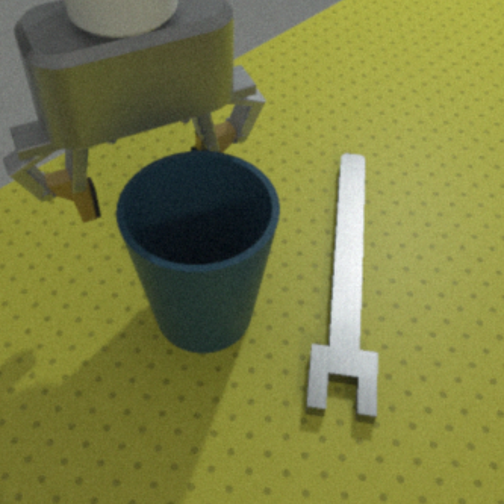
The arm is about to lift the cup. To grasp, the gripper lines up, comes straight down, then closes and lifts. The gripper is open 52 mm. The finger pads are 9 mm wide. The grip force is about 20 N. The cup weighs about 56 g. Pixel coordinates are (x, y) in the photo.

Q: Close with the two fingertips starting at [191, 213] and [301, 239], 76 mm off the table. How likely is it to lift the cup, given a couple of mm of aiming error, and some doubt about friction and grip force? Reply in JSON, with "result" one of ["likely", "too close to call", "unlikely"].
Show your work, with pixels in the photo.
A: Way in: clear.
The fingers overlap it by 8 mm from their tips.
Width at the pads: 3 mm
Once gripped, the pads press on it head-on.
Weight: about 56 g
Center of mass: [201, 266], 35 mm horizontally from the middle of where it's gripped
The pads can hold that.
Answer: {"result": "likely"}
